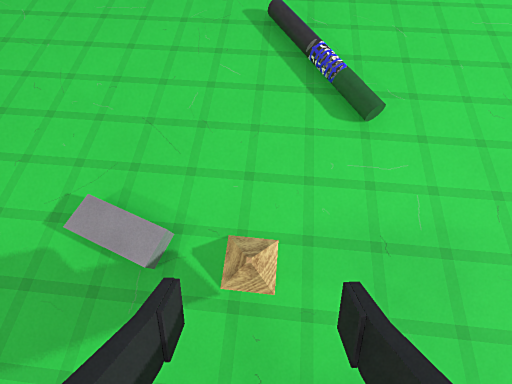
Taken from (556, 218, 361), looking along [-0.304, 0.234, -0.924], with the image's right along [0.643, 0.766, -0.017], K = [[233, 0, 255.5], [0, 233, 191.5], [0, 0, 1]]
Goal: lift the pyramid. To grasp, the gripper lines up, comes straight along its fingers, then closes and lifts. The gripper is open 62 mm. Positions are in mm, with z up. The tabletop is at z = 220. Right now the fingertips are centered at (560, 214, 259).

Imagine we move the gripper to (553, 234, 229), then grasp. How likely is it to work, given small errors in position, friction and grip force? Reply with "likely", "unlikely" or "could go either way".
could go either way

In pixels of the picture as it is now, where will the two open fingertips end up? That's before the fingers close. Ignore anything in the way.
(222, 262) and (336, 265)

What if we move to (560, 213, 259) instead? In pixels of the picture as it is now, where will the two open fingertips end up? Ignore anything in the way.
(180, 303) and (337, 307)

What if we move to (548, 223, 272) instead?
(172, 259) and (340, 263)
